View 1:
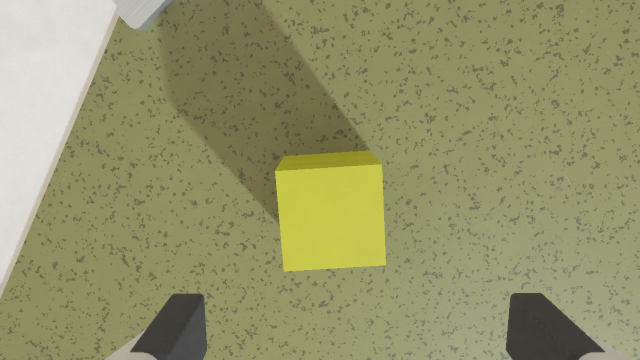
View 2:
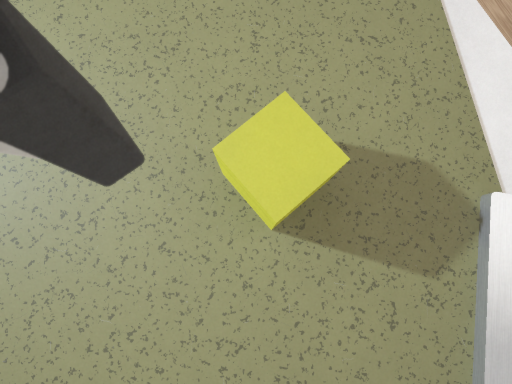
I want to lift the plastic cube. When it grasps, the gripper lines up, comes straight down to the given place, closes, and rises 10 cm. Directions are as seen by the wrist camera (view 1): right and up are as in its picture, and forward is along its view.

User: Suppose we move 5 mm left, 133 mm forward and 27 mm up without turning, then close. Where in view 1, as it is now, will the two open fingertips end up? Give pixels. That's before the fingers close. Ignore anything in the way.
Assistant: (254, 205) and (403, 205)

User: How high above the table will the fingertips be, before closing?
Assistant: 19 mm

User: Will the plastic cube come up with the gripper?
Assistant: Yes.
